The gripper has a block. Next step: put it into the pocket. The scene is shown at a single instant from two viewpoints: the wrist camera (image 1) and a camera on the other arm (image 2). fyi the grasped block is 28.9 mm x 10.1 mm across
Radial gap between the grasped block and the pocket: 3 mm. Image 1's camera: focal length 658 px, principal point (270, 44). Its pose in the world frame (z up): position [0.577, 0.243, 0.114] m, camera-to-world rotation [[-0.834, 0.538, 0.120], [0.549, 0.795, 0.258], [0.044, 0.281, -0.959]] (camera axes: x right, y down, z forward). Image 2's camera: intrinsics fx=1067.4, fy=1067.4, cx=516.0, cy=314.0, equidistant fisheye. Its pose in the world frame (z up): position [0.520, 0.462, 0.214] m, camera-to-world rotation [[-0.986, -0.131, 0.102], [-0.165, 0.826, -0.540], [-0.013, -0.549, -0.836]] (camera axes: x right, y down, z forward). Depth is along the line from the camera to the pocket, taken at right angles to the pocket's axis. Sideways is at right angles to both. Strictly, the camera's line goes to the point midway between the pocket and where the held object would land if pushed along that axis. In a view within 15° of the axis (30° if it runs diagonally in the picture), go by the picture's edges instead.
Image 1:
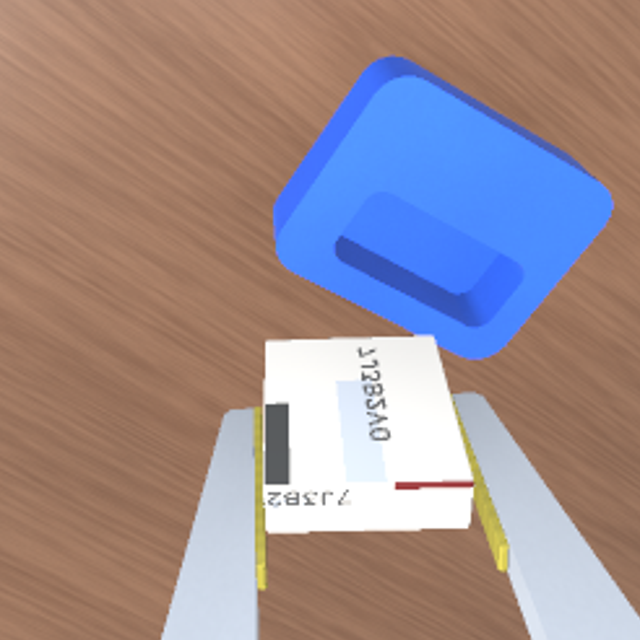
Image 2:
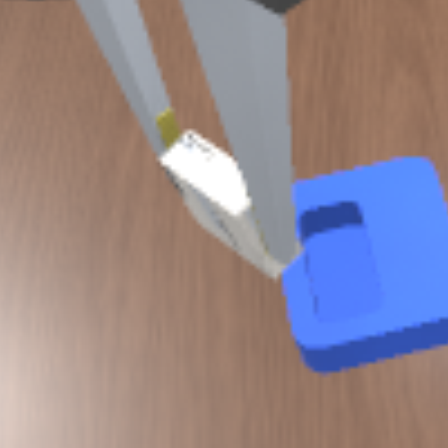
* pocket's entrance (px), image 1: (430, 262)
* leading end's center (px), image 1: (349, 358)
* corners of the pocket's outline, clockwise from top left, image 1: (376, 185), (531, 269), (480, 333), (326, 254)
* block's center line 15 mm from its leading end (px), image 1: (359, 439)
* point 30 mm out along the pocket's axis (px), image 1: (490, 392)
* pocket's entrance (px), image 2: (339, 259)
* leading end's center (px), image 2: (249, 236)
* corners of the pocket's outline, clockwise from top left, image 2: (295, 212), (358, 197), (386, 310), (318, 326)
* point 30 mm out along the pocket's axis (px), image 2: (318, 177)
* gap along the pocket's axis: 8 mm
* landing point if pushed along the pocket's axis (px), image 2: (257, 257)
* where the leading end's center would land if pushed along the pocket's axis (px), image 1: (342, 324)
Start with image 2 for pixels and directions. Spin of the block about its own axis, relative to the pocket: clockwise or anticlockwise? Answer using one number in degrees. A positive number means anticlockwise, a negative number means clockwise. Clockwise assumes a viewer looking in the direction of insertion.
35
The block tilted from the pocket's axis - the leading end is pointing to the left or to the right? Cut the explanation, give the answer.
right
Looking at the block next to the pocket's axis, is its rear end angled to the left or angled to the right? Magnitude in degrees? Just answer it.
7° left
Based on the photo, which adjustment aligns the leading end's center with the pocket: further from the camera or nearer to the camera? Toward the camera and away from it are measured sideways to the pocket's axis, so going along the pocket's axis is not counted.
nearer
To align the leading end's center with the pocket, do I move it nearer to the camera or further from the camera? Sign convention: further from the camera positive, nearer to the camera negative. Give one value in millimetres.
-8
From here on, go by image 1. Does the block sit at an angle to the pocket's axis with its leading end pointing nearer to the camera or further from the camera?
nearer
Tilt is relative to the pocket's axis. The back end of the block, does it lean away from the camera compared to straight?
Yes
